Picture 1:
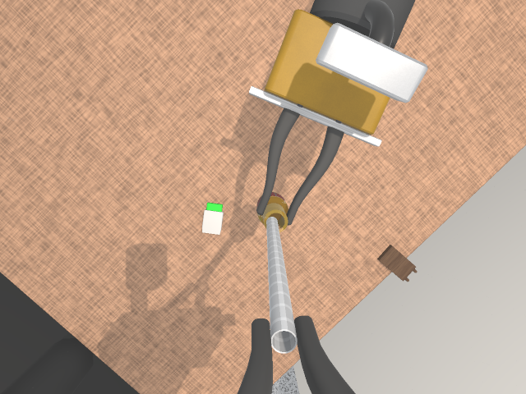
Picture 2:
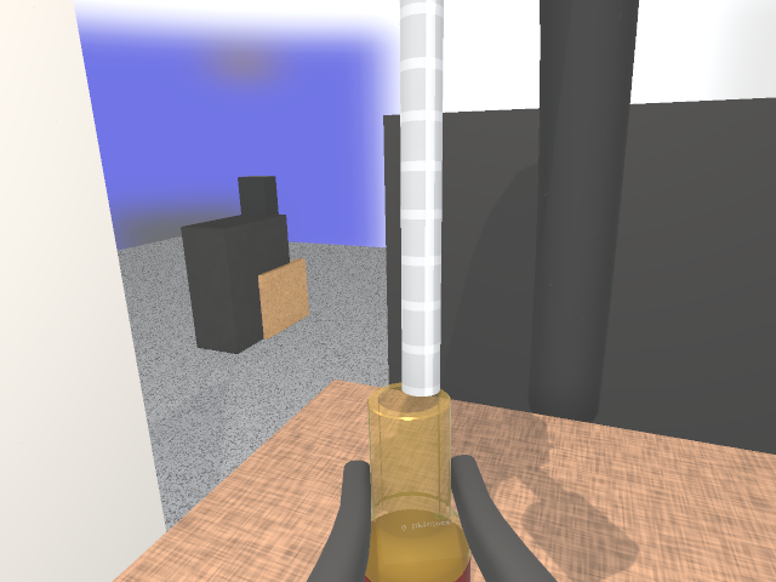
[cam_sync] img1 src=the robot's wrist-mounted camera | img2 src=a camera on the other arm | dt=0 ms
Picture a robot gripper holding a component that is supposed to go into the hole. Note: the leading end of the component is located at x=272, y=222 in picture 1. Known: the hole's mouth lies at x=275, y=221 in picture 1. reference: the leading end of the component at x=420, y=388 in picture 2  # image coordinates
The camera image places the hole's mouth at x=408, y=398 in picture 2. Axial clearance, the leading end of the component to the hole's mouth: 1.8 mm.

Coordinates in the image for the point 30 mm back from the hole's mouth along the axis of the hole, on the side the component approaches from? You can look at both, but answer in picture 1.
x=278, y=231
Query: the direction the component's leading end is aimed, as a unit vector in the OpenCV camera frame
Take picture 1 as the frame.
[0.00, -0.18, 0.98]
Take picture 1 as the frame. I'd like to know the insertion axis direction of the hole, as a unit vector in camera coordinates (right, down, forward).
[-0.03, -0.16, 0.99]
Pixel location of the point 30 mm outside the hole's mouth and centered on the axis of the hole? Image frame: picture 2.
x=405, y=276
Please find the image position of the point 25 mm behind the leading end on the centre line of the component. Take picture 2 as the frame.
x=421, y=288
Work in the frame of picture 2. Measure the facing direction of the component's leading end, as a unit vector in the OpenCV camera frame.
[0.01, 0.98, 0.19]
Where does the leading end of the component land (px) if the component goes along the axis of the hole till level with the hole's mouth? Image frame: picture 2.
x=421, y=395
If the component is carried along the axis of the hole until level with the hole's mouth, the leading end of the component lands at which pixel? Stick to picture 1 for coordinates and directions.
x=271, y=221
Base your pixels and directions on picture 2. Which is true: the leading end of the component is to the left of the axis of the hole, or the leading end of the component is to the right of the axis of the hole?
Right
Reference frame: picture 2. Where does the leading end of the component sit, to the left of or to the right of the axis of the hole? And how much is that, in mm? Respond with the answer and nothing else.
Right, 3.0 mm
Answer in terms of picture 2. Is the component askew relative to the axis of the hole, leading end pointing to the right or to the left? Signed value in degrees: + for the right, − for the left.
-1
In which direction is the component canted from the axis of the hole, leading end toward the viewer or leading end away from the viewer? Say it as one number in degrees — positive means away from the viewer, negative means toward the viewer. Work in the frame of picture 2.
-2
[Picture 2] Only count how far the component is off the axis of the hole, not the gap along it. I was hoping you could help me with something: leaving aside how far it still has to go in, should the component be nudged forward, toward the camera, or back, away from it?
forward
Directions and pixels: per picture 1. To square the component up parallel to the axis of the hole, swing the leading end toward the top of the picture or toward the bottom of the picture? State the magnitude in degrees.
Down, 1 degree
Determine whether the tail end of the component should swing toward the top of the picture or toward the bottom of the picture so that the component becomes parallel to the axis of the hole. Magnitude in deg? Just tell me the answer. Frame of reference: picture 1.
Up, 1 degree
